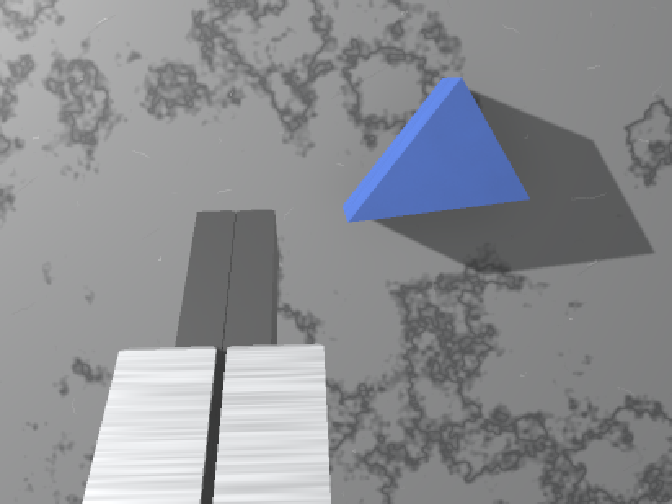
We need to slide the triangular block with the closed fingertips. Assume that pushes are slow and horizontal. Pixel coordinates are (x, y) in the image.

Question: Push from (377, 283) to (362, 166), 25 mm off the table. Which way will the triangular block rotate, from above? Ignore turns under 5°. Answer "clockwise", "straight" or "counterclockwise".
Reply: clockwise
